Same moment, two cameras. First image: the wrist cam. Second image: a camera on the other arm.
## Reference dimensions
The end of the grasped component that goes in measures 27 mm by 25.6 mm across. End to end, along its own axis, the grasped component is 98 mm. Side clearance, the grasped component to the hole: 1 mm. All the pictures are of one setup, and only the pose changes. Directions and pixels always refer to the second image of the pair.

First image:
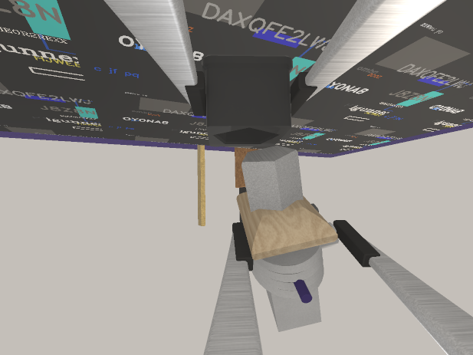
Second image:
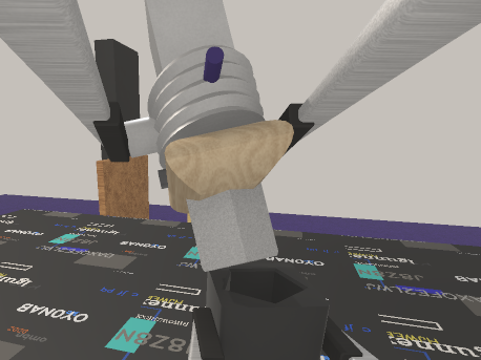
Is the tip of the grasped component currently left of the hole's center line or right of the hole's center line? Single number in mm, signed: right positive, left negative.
-8.6
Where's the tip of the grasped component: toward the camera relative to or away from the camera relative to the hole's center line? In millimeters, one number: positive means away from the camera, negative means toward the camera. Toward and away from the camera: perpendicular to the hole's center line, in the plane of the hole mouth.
-5.8
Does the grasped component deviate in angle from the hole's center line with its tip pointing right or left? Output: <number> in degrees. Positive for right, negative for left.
18
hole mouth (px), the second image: x=261, y=282

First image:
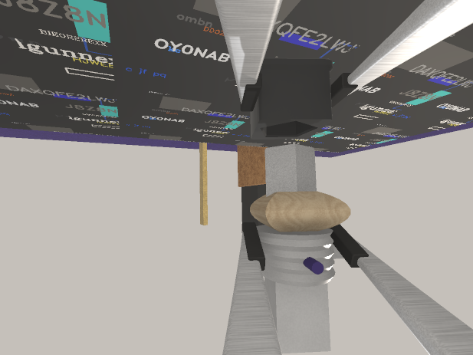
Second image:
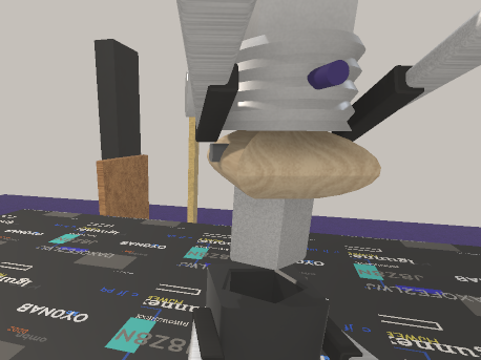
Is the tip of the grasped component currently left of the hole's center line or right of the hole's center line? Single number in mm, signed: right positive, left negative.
0.0
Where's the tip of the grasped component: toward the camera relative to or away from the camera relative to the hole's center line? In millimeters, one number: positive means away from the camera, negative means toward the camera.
0.0
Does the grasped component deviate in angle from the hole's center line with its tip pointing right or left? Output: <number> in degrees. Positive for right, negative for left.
0
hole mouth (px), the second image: x=261, y=282

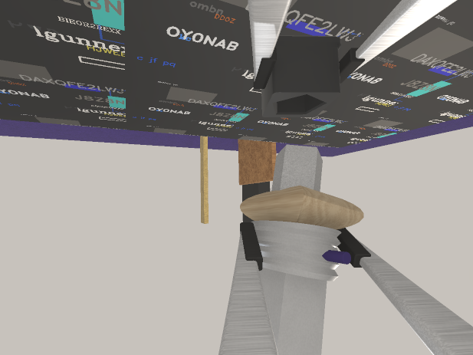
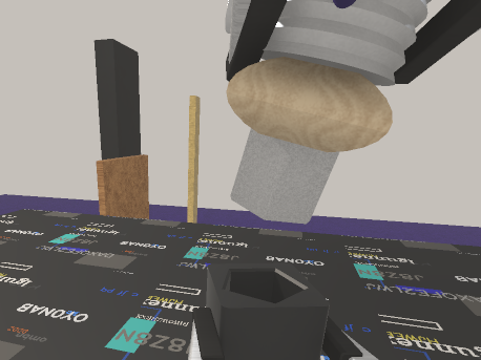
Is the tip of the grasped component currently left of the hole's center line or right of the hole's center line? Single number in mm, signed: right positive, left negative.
0.1
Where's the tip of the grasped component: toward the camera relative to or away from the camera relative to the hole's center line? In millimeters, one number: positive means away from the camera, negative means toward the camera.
-0.9
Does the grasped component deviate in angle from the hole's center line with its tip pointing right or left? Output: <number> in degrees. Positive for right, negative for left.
-14
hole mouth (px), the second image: x=261, y=282
